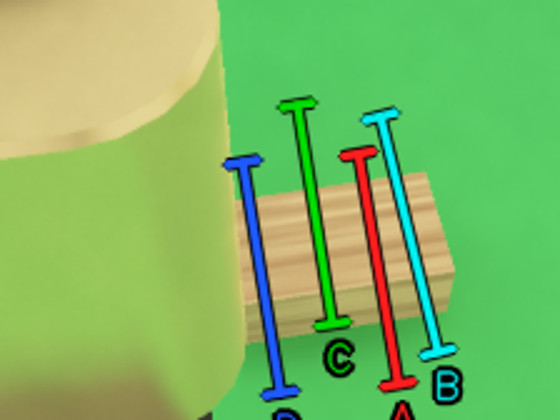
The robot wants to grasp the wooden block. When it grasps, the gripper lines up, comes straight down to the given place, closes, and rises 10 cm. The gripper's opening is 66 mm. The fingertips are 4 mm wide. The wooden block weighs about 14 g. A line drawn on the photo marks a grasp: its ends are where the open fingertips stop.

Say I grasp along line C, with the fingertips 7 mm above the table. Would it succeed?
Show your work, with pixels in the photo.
Open fingertips: (297, 105) and (332, 324)
Way in: clear.
The fingers overlap it by 9 mm from their tips.
Width at the pads: 28 mm
Once gripped, the pads press on it head-on.
Weight: about 14 g
Center of mass: (329, 258), 2 mm horizontally from the middle of where it's gripped
The pads can hold that.
Answer: Yes.
